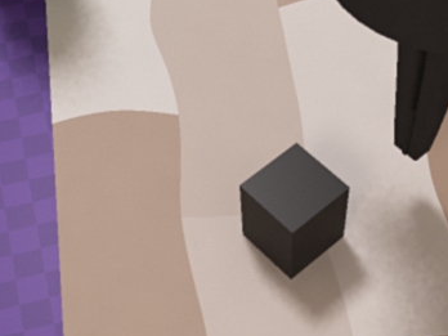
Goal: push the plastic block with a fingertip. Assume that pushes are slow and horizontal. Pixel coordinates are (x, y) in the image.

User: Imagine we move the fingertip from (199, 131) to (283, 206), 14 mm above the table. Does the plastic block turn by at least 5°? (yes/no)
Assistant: no
